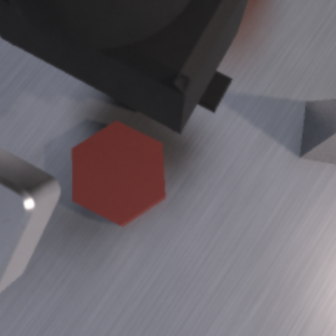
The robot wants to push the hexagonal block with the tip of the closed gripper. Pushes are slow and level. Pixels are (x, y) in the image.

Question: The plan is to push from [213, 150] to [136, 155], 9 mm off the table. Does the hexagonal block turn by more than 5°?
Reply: Yes
